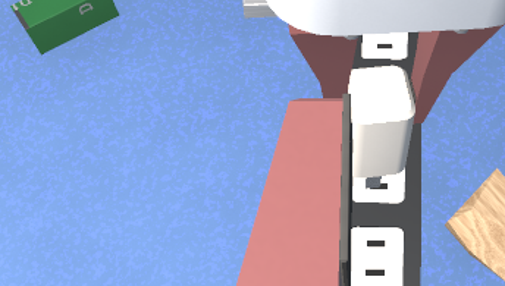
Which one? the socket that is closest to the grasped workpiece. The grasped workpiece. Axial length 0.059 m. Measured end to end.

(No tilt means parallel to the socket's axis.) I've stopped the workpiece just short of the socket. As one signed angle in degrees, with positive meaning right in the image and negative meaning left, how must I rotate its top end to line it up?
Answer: -6°

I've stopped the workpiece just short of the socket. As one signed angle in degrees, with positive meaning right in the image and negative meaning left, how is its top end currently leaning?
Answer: 6°

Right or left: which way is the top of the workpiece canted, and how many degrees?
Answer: Right, 6 degrees

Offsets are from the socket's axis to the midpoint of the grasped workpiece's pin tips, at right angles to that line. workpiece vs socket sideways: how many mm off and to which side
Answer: 4 mm, left

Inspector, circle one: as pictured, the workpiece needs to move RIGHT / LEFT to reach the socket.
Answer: Right

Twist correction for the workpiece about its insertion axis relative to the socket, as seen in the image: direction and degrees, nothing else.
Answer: clockwise 12°

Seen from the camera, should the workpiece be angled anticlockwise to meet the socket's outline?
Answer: No

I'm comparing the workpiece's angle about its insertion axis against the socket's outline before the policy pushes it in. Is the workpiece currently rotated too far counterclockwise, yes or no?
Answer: Yes.
